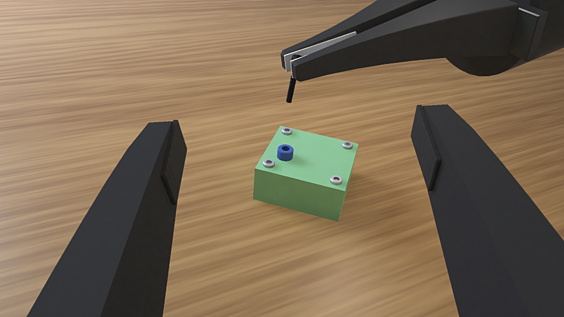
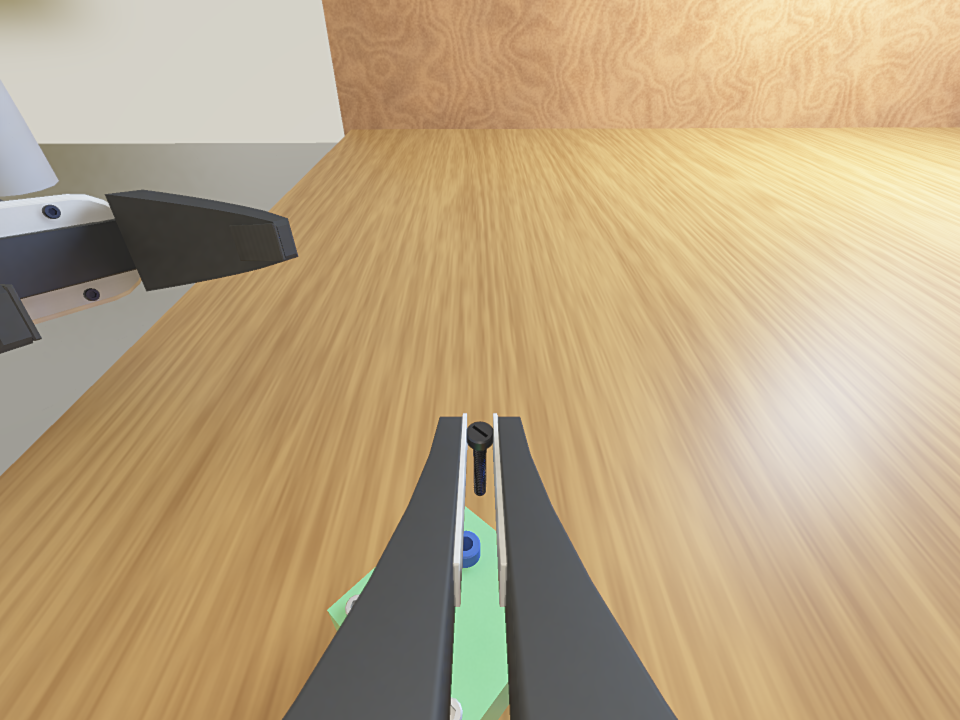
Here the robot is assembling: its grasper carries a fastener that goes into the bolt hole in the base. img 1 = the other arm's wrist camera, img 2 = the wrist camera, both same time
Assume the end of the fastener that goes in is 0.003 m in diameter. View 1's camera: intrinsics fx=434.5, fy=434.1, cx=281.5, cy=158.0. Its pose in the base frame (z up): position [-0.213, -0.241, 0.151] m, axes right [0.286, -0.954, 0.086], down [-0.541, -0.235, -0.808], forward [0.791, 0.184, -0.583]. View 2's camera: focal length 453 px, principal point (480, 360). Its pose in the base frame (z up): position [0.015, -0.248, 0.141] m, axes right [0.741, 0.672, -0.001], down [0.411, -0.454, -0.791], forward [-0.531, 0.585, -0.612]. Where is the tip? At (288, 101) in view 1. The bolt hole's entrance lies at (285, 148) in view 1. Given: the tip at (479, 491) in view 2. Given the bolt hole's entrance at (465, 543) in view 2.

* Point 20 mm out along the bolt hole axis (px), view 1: (289, 114)
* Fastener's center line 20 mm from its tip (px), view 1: (296, 63)
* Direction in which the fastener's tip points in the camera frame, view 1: [-0.18, 0.82, 0.54]
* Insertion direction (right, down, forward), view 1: [-0.09, 0.81, 0.58]
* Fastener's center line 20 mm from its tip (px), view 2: (479, 440)
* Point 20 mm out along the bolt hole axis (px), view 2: (463, 499)
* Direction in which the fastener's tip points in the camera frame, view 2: [0.00, 0.72, 0.69]
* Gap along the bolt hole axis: 24.9 mm
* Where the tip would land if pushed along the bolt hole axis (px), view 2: (480, 547)
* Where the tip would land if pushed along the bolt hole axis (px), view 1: (284, 143)
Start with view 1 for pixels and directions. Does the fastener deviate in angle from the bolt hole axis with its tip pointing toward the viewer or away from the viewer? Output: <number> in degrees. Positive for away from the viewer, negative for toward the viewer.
-3
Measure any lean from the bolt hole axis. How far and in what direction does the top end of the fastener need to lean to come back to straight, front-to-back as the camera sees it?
3° toward the camera
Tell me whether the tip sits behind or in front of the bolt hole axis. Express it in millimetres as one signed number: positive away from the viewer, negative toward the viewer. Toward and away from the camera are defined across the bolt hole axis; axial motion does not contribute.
4.0
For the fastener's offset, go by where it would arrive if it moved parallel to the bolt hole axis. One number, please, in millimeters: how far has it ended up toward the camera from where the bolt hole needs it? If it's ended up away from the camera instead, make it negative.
-4.0 mm
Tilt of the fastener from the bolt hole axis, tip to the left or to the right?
Left
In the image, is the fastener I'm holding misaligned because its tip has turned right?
No
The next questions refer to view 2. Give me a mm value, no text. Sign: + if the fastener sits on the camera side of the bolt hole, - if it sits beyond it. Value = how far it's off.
1.1
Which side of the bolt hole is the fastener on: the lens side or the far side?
the lens side
